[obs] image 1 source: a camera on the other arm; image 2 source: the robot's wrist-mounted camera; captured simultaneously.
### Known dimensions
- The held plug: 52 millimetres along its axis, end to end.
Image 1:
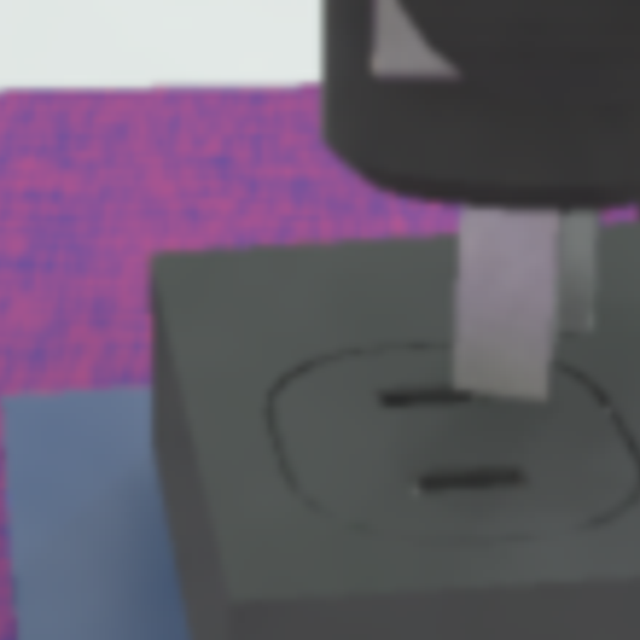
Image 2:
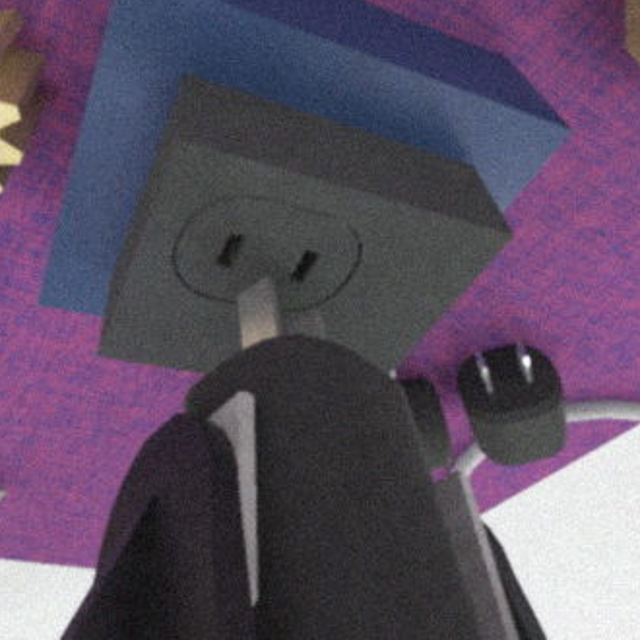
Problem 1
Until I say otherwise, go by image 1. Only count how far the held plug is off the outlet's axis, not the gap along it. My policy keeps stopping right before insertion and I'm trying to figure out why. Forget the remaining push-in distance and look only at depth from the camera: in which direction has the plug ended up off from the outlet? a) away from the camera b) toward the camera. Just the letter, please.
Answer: a

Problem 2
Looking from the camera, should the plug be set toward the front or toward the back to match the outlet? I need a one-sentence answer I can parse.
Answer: It should be set toward the front.

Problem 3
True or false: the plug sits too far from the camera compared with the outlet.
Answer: True

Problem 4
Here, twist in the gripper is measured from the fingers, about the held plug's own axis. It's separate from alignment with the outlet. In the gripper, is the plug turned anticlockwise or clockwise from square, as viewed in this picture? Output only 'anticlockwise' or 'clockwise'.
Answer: clockwise

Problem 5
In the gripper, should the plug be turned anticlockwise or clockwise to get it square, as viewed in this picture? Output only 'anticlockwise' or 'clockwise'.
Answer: anticlockwise

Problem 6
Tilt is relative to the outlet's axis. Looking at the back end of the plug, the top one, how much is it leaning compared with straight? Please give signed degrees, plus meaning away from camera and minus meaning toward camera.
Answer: +3°

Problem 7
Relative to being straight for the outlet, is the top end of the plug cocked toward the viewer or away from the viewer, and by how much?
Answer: Away from the viewer, 3°

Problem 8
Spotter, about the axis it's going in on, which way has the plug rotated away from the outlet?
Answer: Clockwise

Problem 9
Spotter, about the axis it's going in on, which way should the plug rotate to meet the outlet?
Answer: Counterclockwise

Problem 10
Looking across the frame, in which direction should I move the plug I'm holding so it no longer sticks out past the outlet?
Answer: To the left.

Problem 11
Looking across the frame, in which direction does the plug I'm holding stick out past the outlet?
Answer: To the right.

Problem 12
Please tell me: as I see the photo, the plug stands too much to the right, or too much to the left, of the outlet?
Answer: Too much to the right
